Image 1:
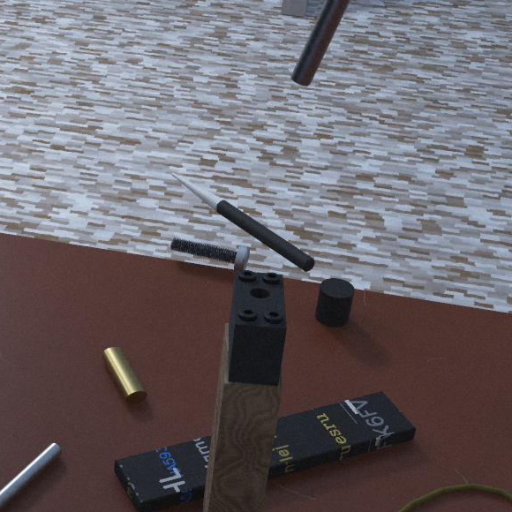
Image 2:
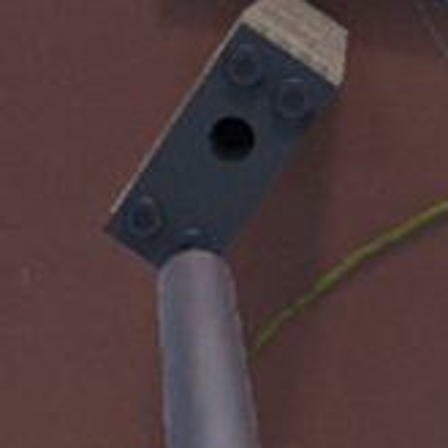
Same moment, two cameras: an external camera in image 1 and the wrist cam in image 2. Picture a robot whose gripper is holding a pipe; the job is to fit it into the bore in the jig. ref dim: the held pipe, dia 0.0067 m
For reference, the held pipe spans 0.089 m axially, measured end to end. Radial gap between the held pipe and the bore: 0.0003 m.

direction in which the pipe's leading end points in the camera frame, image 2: [-0.04, -0.50, 0.86]
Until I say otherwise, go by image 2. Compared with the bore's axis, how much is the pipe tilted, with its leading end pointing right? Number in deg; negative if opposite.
-6.8
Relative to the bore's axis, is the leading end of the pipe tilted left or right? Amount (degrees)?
left, 6.8°
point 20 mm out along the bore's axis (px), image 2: (225, 151)
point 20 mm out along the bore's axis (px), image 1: (266, 243)
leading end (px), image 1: (300, 79)
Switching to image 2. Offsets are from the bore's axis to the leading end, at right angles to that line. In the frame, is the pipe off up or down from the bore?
down
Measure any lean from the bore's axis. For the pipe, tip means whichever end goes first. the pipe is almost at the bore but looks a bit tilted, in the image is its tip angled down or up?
its tip is angled up.
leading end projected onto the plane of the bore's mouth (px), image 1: (270, 301)
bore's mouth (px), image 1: (259, 293)
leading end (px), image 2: (195, 284)
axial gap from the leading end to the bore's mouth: 81.5 mm
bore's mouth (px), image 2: (231, 139)
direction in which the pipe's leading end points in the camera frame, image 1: [-0.27, 0.70, 0.66]
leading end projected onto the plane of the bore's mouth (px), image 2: (232, 179)
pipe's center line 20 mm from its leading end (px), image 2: (208, 409)
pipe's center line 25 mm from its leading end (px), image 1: (333, 10)
